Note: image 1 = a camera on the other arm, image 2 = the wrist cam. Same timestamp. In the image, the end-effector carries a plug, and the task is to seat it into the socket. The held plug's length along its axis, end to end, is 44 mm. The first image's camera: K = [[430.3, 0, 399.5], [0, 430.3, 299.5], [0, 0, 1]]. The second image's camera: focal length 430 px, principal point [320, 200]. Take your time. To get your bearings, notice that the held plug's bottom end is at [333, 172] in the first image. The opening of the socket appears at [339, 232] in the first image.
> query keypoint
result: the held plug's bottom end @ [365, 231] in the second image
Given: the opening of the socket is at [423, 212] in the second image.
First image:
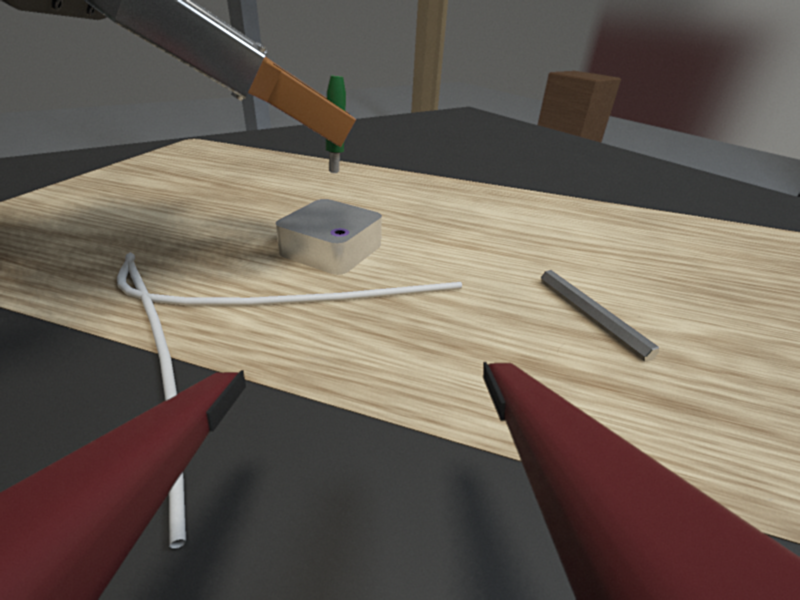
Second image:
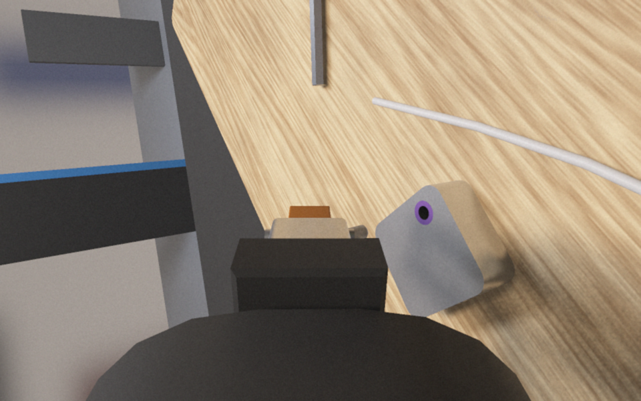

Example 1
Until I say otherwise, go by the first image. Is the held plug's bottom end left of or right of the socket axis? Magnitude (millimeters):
2 mm left

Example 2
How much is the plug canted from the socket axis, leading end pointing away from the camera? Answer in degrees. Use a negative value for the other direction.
-5

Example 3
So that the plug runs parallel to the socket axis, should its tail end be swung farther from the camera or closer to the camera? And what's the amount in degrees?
5° closer

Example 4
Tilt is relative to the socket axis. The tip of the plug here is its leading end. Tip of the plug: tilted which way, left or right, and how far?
4° to the left

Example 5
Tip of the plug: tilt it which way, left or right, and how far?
4° to the right

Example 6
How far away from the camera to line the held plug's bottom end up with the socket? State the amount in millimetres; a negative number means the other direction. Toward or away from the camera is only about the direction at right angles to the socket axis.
-1

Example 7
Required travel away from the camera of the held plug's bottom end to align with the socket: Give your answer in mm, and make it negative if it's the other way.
-1

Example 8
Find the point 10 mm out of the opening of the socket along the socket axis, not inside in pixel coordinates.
[339, 215]

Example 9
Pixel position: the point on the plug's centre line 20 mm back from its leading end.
[335, 131]

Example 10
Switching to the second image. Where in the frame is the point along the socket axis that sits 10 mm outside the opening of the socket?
[406, 216]

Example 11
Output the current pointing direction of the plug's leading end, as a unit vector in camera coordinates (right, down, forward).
[0.88, -0.18, 0.45]

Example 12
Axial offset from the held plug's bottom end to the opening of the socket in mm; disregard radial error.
33 mm

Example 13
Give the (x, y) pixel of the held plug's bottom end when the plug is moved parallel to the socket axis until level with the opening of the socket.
[426, 217]

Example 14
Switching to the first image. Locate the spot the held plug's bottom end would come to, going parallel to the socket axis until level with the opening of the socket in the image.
[336, 231]
